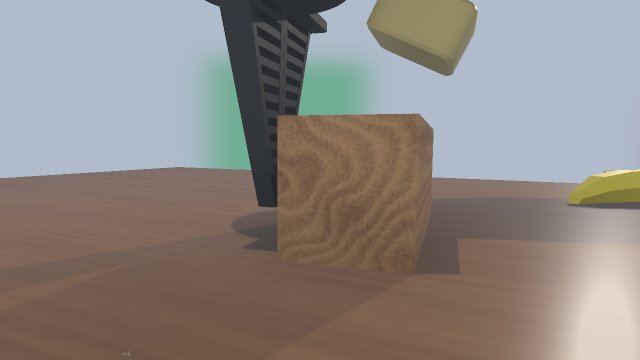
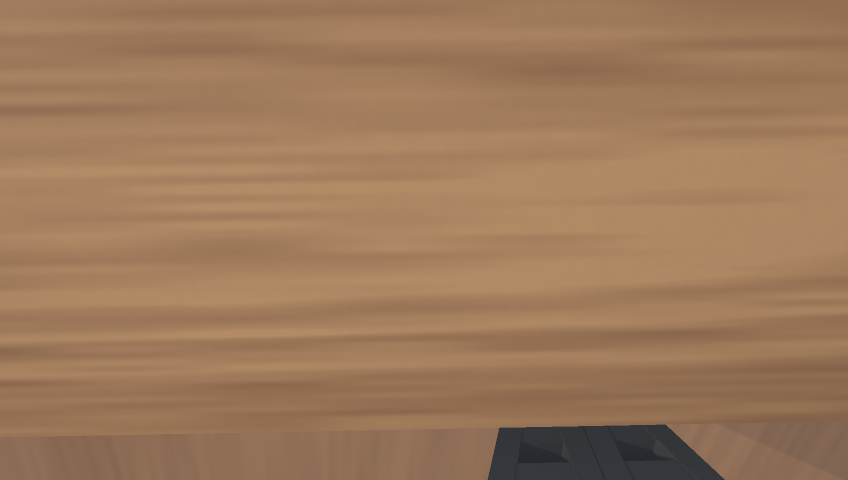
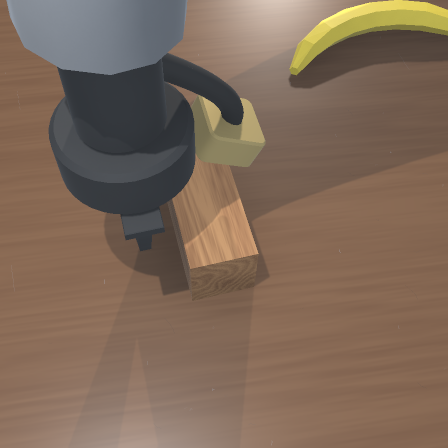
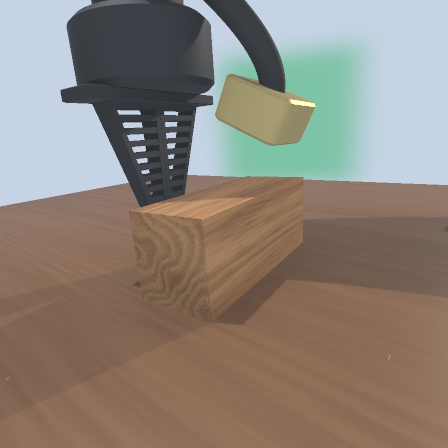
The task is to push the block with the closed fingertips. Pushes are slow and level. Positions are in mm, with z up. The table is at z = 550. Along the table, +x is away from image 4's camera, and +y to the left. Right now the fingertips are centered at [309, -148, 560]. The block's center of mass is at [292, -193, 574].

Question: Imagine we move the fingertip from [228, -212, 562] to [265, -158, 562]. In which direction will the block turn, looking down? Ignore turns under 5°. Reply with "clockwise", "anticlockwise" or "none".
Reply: clockwise
